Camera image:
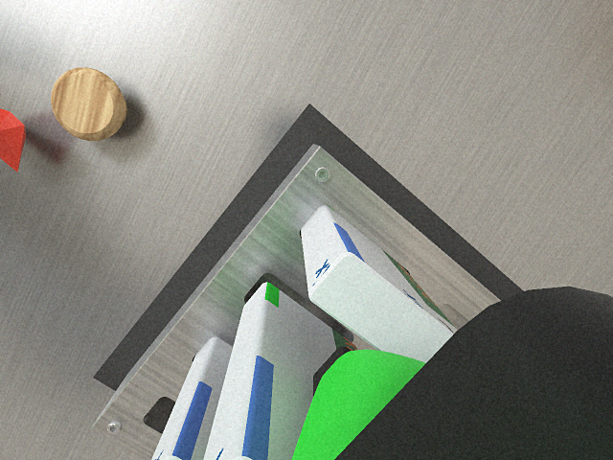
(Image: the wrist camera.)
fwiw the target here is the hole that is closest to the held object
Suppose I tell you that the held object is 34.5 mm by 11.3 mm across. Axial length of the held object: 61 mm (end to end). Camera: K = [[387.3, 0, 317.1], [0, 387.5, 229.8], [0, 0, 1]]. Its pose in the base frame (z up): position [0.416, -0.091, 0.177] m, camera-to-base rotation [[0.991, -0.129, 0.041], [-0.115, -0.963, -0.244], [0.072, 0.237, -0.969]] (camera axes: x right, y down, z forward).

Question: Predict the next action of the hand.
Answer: It's lined up and straight, so slide it straight in.
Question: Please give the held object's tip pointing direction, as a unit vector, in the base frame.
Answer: [0.00, 0.00, -1.00]
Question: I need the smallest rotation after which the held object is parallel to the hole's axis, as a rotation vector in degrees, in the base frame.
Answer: [0, 0, 0]
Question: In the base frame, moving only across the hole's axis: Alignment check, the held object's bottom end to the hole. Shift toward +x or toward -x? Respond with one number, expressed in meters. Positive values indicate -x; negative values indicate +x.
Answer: 0.000
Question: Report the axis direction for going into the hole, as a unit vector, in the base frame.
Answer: [0.00, 0.00, -1.00]
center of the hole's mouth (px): (300, 319)
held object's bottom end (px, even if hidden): (301, 328)
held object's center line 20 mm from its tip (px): (303, 369)
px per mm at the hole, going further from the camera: 3.0
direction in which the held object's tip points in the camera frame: [-0.07, -0.24, 0.97]
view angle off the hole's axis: 27 deg
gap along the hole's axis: 0.006 m
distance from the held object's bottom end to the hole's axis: 0.000 m
